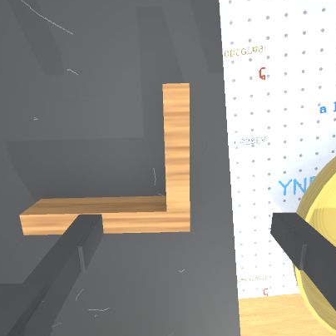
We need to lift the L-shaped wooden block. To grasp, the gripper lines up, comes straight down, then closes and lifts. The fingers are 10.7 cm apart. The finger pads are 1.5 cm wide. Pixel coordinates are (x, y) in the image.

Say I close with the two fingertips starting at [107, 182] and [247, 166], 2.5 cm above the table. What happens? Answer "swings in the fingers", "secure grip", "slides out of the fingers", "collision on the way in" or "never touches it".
secure grip
